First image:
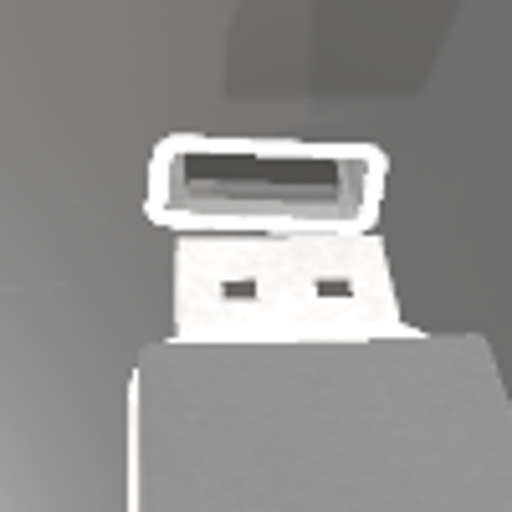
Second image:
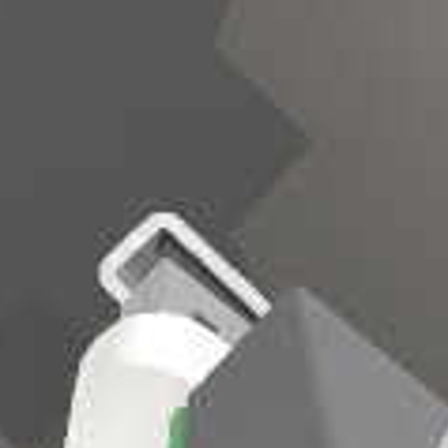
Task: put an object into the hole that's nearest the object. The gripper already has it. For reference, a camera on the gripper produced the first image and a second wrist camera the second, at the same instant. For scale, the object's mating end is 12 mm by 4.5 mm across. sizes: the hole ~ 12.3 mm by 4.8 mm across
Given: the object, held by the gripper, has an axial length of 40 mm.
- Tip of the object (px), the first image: [276, 264]
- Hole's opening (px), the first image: [266, 186]
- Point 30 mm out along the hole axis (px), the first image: [312, 495]
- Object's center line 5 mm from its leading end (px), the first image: [283, 312]
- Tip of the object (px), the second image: [215, 338]
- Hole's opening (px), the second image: [204, 311]
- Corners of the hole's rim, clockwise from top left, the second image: [112, 273], [163, 225], [294, 348], [243, 395]
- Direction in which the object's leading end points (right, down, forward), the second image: [-0.01, -0.17, 0.99]
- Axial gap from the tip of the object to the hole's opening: 7 mm
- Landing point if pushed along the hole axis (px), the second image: [216, 294]
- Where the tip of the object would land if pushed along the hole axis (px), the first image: [267, 205]

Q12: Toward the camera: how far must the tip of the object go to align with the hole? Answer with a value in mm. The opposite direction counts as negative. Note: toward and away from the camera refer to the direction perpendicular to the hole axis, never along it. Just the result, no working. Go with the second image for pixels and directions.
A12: -1

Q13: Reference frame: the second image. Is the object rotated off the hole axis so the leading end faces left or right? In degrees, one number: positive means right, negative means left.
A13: -0.3

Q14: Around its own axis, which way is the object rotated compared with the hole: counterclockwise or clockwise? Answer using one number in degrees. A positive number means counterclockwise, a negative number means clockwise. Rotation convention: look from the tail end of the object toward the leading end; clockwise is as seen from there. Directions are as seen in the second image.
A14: 4.4

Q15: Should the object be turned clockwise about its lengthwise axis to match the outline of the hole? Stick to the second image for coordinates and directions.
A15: Yes

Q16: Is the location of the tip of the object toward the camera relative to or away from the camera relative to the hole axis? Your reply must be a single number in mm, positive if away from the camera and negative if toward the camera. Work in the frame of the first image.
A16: 1
